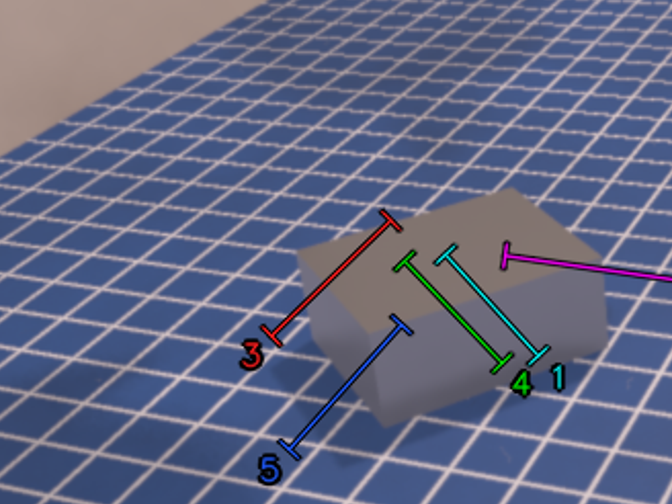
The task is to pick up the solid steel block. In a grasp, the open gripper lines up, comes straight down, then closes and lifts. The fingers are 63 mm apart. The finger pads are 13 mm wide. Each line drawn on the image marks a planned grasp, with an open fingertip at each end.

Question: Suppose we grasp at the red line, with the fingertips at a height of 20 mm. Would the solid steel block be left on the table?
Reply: Yes
